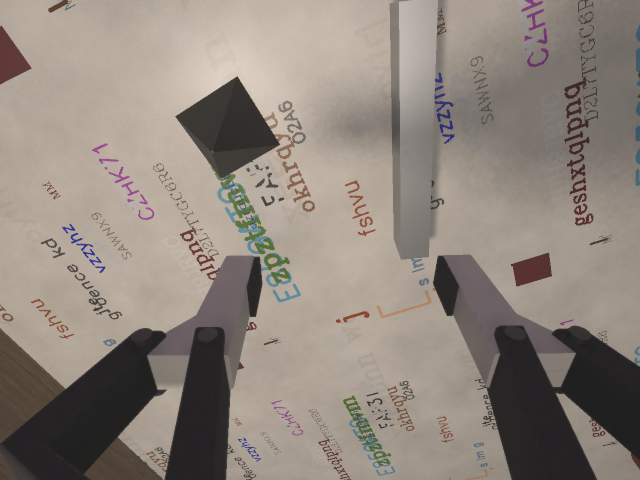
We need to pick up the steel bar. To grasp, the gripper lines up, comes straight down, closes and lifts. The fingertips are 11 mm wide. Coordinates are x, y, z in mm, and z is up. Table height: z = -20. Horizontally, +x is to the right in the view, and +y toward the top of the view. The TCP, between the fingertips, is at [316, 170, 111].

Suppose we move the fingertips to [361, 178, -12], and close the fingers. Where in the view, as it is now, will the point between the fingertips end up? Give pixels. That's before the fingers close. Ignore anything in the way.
[410, 142]

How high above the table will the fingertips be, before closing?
8 mm

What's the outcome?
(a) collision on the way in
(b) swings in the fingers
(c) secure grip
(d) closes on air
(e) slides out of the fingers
c

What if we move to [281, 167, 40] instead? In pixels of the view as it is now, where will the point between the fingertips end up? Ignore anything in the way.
[266, 194]

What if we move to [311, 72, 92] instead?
[328, 412]
